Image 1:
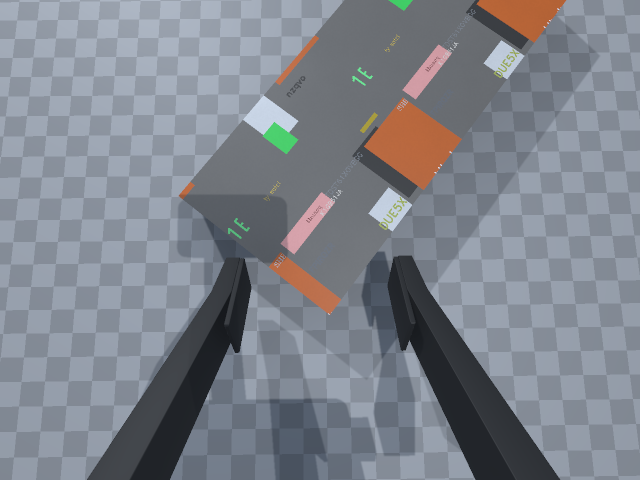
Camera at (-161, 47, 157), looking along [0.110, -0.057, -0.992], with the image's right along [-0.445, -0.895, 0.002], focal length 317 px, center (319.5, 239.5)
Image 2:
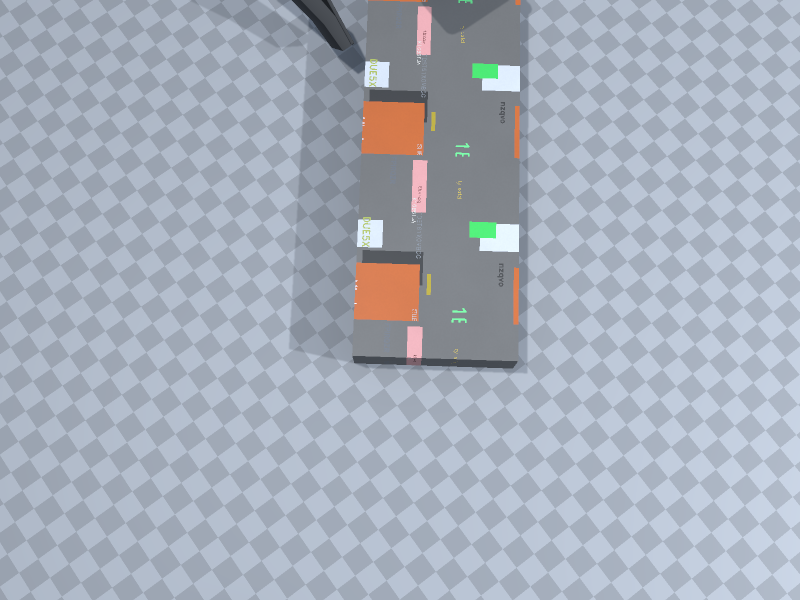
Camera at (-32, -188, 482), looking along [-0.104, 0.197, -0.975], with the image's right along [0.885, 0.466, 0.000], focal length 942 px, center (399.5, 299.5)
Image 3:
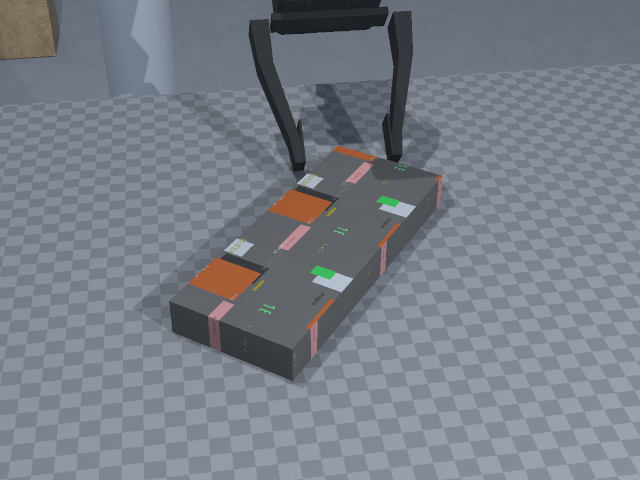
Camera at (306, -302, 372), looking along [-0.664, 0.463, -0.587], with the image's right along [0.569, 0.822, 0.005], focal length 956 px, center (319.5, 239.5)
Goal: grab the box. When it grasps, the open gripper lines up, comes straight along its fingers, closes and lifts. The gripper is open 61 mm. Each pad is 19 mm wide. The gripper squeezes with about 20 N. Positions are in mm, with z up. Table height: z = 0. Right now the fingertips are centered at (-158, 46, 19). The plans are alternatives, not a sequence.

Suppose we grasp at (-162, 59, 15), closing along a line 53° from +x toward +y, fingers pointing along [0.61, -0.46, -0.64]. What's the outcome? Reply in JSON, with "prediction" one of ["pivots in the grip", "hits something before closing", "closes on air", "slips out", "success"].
{"prediction": "slips out"}

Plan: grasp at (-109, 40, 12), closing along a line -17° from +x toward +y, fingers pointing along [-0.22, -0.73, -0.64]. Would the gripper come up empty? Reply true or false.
true
